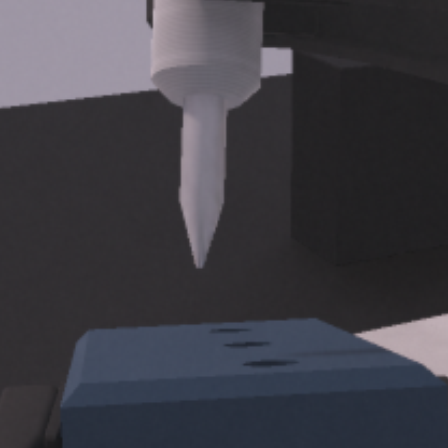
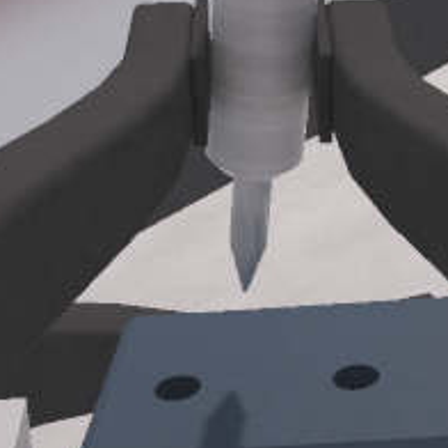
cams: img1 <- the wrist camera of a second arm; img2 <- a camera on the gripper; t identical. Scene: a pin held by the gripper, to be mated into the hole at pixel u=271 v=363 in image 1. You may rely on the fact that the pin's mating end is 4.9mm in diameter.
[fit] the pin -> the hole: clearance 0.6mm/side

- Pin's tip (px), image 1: (199, 267)
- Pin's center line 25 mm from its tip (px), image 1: (207, 45)
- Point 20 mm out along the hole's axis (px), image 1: (262, 172)
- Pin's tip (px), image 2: (245, 290)
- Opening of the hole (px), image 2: (177, 388)
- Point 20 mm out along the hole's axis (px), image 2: (157, 250)
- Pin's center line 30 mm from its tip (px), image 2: (259, 85)
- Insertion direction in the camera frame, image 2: [0.08, 0.93, 0.35]
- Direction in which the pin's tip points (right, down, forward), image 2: [-0.10, 0.89, 0.45]
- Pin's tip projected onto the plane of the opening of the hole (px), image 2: (253, 357)
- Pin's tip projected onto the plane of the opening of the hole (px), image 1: (204, 358)
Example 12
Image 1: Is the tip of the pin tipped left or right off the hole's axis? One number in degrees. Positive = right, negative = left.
-5
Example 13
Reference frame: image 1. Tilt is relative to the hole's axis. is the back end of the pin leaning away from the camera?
yes
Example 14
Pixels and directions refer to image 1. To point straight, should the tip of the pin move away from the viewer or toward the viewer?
away
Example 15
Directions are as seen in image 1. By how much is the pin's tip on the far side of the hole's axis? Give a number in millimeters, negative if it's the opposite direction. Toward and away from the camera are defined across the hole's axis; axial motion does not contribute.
9
